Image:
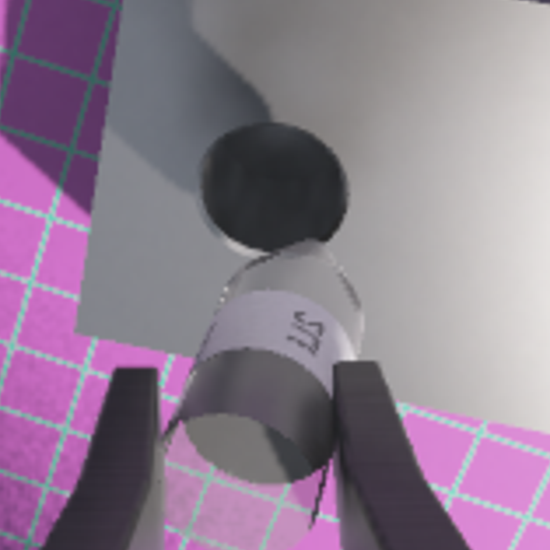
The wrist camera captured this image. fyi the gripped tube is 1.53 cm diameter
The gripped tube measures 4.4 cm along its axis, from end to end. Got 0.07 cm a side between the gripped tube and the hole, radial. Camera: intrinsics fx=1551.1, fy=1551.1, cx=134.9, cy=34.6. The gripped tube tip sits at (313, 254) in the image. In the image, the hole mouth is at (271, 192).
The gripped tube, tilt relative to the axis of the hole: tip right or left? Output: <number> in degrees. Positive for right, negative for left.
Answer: 6
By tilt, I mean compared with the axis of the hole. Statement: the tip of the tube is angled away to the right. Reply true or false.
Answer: true
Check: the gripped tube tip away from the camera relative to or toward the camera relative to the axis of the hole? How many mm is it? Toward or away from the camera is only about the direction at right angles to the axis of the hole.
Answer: Away, 4.9 mm
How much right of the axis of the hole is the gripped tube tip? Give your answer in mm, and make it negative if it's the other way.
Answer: 5.7
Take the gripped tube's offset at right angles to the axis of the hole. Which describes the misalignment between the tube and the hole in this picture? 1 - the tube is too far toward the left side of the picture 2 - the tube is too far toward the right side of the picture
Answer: 2
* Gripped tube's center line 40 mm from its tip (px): (242, 463)
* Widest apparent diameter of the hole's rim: 144 px
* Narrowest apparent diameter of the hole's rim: 127 px
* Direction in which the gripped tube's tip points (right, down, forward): [0.26, -0.35, 0.90]
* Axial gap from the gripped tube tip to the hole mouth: 4.5 mm
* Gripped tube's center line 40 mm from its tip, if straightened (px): (292, 473)
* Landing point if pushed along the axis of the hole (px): (314, 235)
